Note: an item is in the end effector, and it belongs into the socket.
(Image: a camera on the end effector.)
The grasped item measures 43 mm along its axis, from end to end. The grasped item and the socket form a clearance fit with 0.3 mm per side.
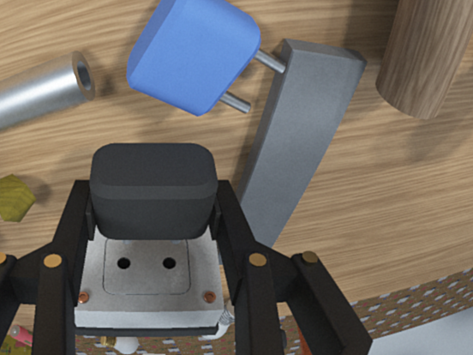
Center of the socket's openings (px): (146, 263)
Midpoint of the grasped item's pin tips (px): (151, 240)
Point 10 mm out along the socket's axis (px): (146, 251)
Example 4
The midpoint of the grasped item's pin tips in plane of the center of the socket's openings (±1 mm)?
No
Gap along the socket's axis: 13.7 mm
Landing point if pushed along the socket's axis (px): (150, 257)
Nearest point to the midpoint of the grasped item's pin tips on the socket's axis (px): (146, 246)
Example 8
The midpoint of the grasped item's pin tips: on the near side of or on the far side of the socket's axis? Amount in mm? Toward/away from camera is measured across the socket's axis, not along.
2.9 mm to the far side
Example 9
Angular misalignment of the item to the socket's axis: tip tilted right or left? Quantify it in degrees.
0 degrees
